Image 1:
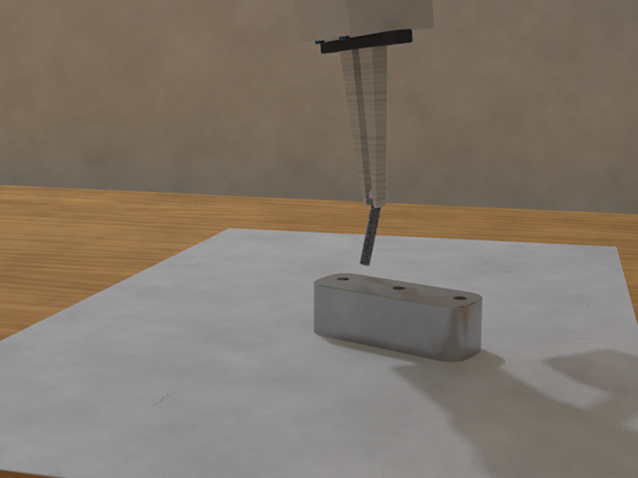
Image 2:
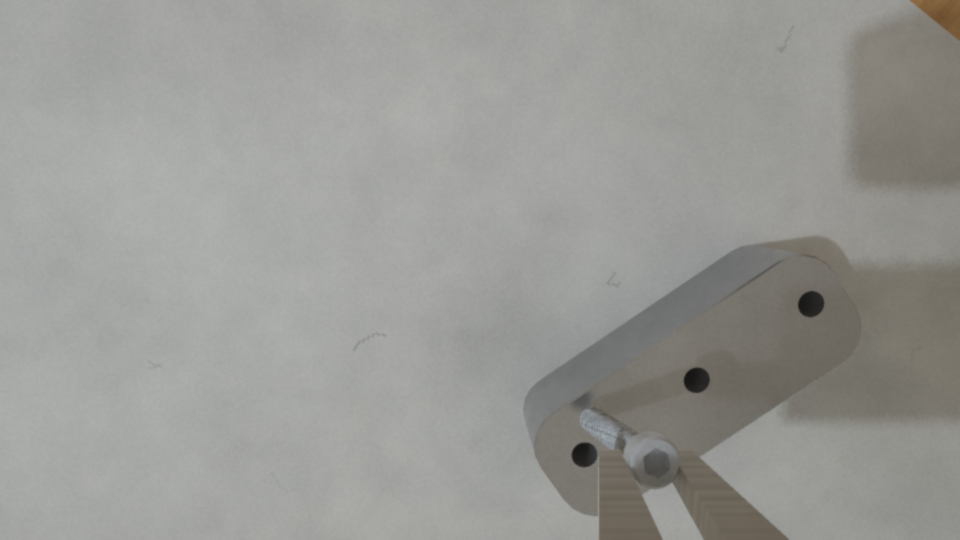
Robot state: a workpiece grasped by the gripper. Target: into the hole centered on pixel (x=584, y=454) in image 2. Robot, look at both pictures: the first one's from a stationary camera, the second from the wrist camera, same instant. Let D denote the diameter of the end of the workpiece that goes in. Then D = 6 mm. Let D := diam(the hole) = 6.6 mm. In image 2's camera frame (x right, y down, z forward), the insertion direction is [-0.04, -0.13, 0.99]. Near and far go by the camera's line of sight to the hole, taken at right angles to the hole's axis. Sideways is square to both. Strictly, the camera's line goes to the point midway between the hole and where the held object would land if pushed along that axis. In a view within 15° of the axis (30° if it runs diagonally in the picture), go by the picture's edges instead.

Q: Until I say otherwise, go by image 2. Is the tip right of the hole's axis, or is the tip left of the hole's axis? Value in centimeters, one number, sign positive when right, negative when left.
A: +0.56
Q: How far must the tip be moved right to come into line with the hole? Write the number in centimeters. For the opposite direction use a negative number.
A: -0.56
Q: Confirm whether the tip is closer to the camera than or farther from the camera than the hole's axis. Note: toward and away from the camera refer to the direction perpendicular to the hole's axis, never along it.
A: Closer
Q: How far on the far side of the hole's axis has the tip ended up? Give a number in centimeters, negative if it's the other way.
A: -1.05
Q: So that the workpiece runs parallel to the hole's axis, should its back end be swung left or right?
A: Left
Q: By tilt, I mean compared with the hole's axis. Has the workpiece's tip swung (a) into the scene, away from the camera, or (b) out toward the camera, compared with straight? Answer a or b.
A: a
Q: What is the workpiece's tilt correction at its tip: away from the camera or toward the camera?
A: The tip needs 7° toward the camera.
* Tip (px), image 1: (364, 264)
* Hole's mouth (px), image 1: (343, 278)
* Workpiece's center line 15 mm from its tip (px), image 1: (370, 236)
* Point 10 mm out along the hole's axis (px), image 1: (343, 260)
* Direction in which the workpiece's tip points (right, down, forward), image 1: [-0.18, 0.96, 0.21]
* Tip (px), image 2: (591, 419)
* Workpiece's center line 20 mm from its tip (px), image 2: (619, 438)
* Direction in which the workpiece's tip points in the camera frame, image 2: [-0.11, 0.04, 0.99]
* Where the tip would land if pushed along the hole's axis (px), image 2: (585, 409)
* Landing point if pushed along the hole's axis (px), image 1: (364, 277)
